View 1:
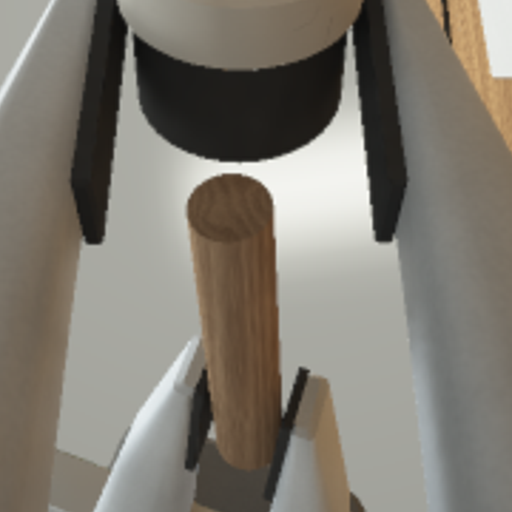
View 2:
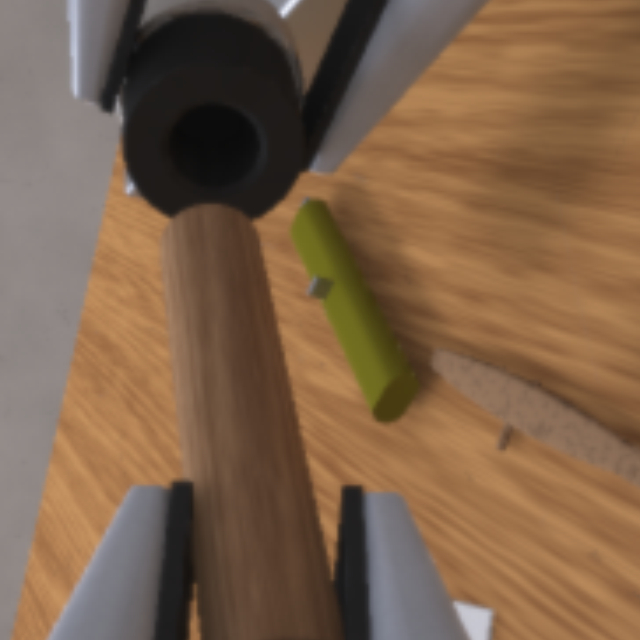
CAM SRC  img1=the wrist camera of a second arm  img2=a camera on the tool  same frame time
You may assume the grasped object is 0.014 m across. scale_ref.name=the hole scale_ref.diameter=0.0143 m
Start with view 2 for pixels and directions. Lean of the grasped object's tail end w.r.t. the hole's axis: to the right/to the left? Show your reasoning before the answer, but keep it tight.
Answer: Leading end at x=209, y=248
50 mm back along its center line: x=250, y=504
If it were straight, that would be at x=226, y=504
The difference has a component of 24.6 px to the right
At about 9.2 px/mm, that's 24.6 / 9.2 = 2.7 mm
Its tail end leans asin(2.7 / 50) = 3° that way, so its leading end points to the left
Answer: Right
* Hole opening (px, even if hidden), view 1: x=240, y=87
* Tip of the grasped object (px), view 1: x=229, y=206
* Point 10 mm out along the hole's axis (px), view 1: x=239, y=135
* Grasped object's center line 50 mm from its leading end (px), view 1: x=244, y=374
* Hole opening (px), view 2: x=214, y=150
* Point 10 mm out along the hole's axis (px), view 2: x=217, y=184
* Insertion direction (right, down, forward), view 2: [-0.10, -0.71, 0.70]
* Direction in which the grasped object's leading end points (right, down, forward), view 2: [-0.15, -0.71, 0.69]
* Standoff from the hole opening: 27.2 mm
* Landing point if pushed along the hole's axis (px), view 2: x=203, y=150
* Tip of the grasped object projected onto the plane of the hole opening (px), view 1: x=229, y=84
